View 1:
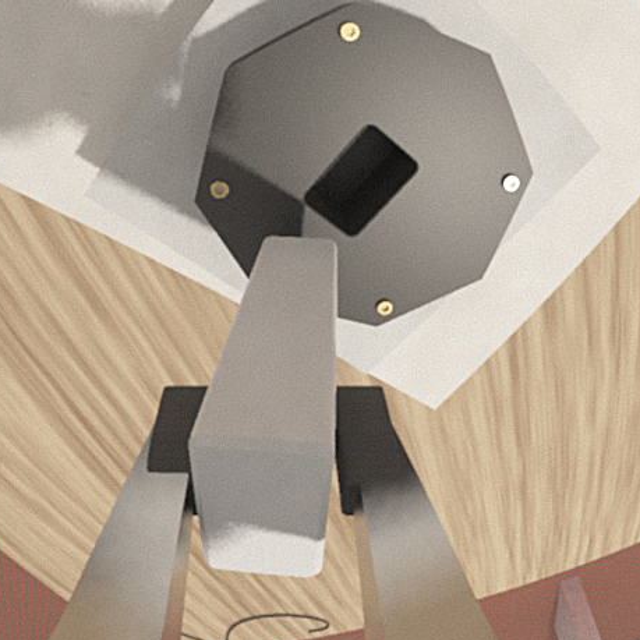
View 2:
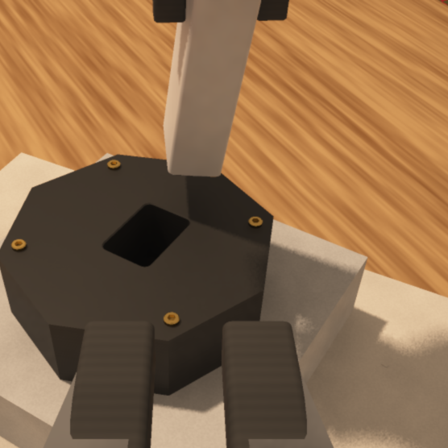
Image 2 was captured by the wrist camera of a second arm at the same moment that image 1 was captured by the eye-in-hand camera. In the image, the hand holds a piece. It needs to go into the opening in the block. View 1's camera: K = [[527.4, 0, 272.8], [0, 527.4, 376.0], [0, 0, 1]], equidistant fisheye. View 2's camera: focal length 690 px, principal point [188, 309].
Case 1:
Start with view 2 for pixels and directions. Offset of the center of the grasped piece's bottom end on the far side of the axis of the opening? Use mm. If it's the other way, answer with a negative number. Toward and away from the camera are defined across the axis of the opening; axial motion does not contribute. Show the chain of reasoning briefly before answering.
View 2: leading end at [190, 151], opening at [147, 233]
View 1: leading end at [298, 286], opening at [361, 182]
Let g be the gap along the axis, d the offset away from view 2's camera, and s the offset to the right in view 2
s ≈ 15.8 mm
In view 2 it looks 29.0 mm out along the axis: 0.75 g + 0.66 d - 0.03 s = 29.0
In view 1 it looks -27.3 mm across the axis (right is positive): -0.56 d - 0.83 s = -27.3
Solving: g = 17.0 mm, d = 25.3 mm
Final answer: 25.3

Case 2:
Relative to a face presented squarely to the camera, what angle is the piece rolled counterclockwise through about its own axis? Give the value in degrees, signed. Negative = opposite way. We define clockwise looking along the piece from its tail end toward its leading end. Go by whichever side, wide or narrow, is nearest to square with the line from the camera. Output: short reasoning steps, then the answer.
Across its leading end, its midline runs from [168, 150] to [213, 152]
Square to the camera, that would run from [168, 146] to [213, 155]
So it's rolled about 12° counterclockwise
Final answer: 12

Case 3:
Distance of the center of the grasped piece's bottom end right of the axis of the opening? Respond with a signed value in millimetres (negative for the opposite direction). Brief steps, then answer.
Leading end at [190, 151], opening at [147, 233]
Gap along the axis ≈ 16.9 mm
Pushed straight in, it lands at [190, 188]
Its miss has a component of 43.1 px right
Scale that way ≈ 2.72 px/mm
Offset = 43.1 / 2.72 = 15.8 mm
Final answer: 15.8

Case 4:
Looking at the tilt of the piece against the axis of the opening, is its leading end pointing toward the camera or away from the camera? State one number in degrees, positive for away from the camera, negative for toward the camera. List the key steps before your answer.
If it were straight, the piece would be seen about 55° from end-on
It's seen about 51° from end-on
Its tail end leans 55 - 51 = 4° toward the camera, so its leading end points away from the camera
Final answer: 4

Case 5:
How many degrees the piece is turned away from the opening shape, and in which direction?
38° counterclockwise

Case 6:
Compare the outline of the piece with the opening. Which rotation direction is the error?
Counterclockwise

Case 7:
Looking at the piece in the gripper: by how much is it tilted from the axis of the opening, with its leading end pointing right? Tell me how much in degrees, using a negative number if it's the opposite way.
-7

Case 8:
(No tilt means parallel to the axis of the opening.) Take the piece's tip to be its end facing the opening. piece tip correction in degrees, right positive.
7
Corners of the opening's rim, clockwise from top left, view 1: [369, 121], [421, 166], [352, 239], [300, 200]
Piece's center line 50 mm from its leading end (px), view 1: [281, 393]
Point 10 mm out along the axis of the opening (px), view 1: [367, 194]
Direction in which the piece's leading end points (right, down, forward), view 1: [0.11, -0.55, 0.83]
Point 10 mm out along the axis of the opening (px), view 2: [146, 211]
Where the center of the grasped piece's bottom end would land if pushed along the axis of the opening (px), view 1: [295, 259]

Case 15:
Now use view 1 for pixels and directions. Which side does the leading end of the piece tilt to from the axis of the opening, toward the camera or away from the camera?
Away

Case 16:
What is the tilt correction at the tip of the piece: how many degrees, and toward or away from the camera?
7° toward the camera

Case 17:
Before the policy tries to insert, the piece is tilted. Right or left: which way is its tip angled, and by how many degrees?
Right, 5 degrees

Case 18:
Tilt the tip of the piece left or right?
Left
